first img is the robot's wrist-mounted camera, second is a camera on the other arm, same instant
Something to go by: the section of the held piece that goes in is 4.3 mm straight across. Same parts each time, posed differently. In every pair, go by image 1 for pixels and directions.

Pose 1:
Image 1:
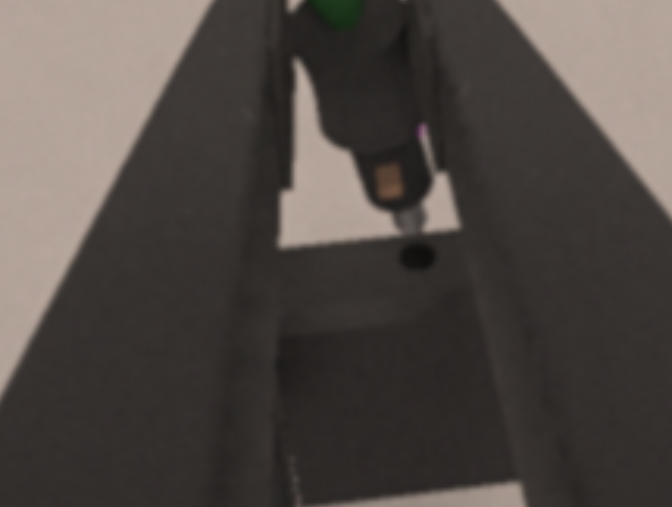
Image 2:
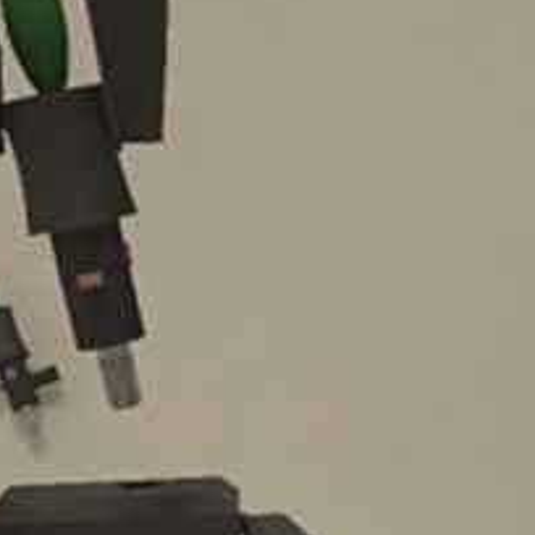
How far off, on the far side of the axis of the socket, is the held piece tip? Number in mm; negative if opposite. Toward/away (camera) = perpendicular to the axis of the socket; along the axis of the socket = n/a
-3.6
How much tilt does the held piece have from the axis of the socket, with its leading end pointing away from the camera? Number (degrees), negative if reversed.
3
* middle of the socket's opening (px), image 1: (417, 256)
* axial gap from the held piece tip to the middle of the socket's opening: 10.5 mm

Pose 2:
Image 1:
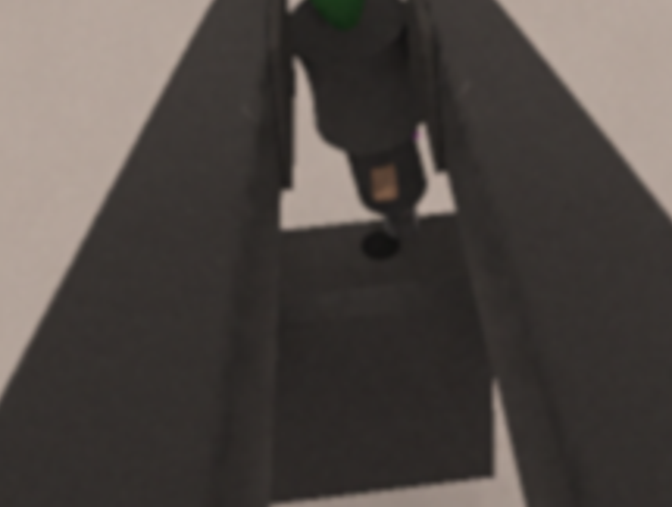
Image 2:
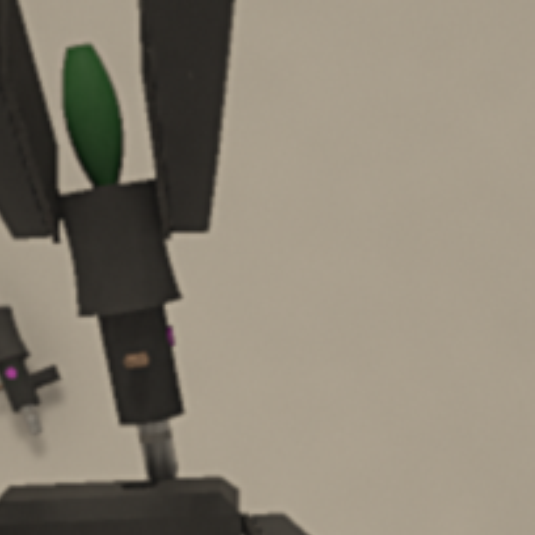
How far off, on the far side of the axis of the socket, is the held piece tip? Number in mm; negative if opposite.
1.9
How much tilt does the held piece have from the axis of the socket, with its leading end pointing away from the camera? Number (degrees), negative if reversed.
1
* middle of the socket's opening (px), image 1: (381, 244)
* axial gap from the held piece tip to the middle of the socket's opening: 0.4 mm

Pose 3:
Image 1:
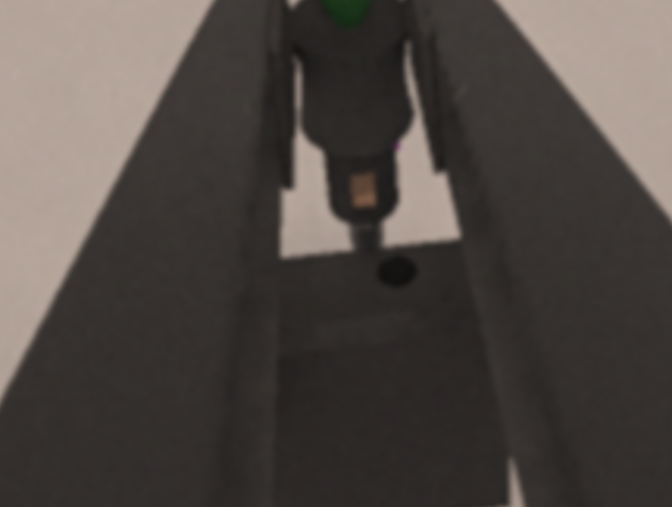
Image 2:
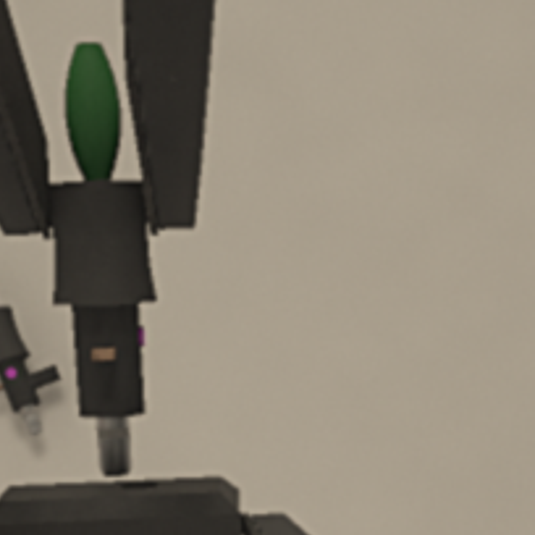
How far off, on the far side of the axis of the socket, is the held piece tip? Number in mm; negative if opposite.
4.2
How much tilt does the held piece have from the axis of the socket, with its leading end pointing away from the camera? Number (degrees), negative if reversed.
-1
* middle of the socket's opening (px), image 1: (397, 271)
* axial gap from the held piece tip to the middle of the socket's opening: 0.6 mm

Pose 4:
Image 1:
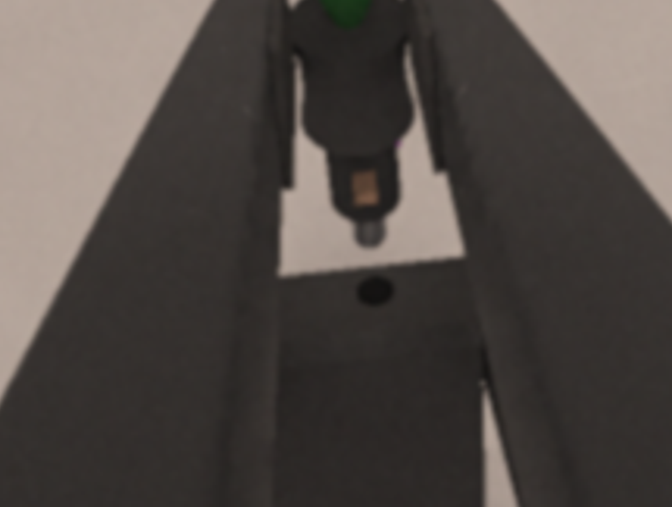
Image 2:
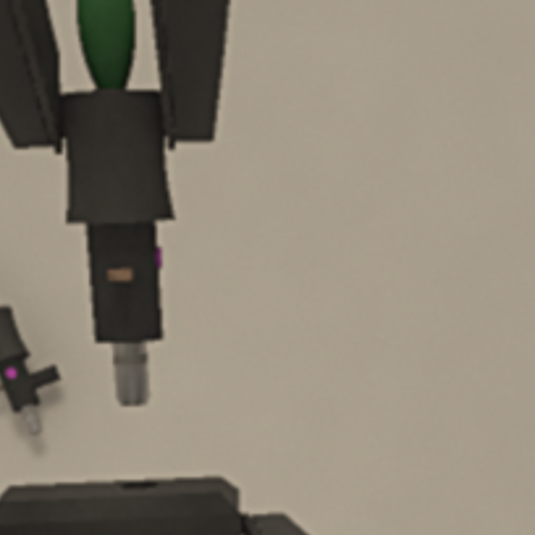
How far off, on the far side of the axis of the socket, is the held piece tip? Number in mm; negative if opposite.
0.0
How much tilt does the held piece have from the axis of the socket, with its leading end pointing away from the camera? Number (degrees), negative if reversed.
0
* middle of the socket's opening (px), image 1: (375, 291)
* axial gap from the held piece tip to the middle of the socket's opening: 10.2 mm

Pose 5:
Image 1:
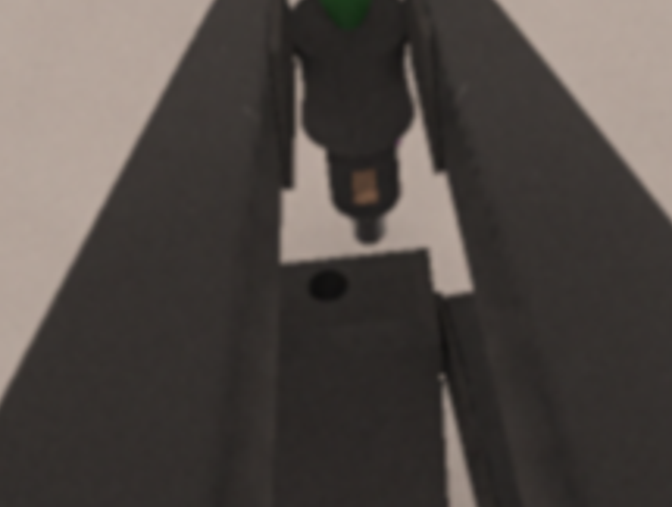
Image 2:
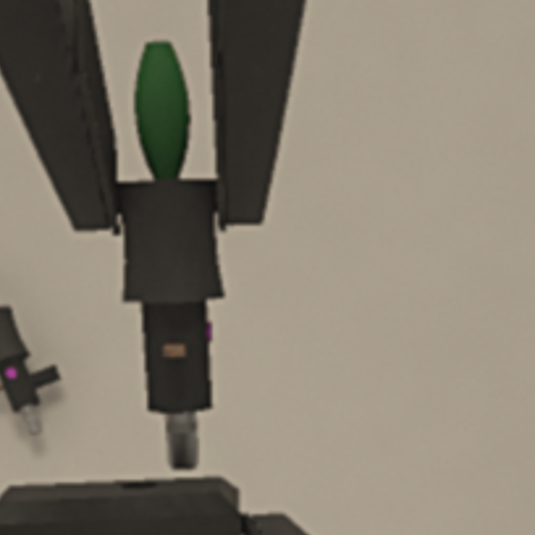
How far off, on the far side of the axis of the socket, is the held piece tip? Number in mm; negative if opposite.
6.3
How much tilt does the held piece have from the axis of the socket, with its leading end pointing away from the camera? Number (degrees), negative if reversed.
0
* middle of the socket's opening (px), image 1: (328, 285)
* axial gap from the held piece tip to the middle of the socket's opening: 0.6 mm
